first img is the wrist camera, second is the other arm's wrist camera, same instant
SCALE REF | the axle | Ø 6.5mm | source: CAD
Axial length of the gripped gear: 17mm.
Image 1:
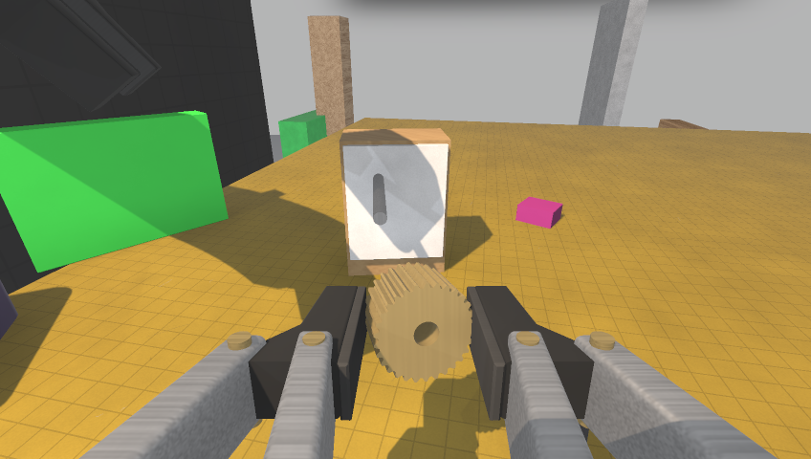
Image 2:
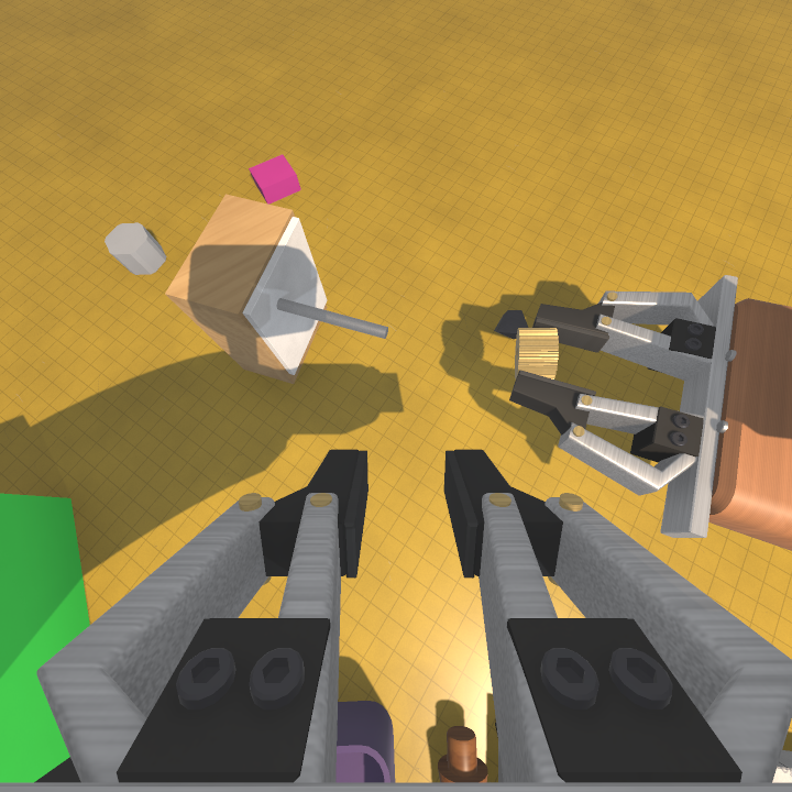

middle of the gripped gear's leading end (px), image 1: [408, 306]
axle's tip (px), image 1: [380, 218]
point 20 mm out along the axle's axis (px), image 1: [381, 237]
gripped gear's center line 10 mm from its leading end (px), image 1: [418, 321]
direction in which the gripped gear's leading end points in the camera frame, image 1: [-0.26, -0.22, 0.94]
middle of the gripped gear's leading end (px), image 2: [516, 354]
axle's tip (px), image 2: [386, 333]
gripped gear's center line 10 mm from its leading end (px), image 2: [537, 355]
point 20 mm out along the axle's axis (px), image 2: [423, 342]
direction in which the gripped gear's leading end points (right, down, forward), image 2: [-0.97, -0.04, 0.24]
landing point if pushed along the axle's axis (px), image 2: [390, 321]
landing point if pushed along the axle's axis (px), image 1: [395, 216]
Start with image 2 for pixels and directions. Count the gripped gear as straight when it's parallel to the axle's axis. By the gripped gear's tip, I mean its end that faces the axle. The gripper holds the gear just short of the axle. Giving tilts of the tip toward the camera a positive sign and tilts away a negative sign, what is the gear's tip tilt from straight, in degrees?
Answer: -5°
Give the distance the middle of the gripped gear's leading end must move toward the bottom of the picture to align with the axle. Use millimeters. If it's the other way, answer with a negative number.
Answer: 7
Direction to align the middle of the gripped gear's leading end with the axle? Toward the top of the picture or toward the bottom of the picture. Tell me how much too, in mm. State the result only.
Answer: 7 mm down
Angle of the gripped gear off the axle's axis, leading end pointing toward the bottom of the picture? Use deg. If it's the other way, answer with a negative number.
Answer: 15
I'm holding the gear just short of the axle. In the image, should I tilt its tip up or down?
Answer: Up
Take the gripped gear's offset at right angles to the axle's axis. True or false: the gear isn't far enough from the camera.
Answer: False
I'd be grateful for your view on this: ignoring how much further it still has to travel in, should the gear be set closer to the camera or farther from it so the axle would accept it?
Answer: closer
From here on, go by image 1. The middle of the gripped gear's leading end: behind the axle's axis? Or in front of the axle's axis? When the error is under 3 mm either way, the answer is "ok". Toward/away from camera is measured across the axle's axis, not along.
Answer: ok
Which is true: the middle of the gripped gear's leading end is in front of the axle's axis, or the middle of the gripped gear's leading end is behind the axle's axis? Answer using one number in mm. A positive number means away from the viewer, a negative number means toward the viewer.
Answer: 0
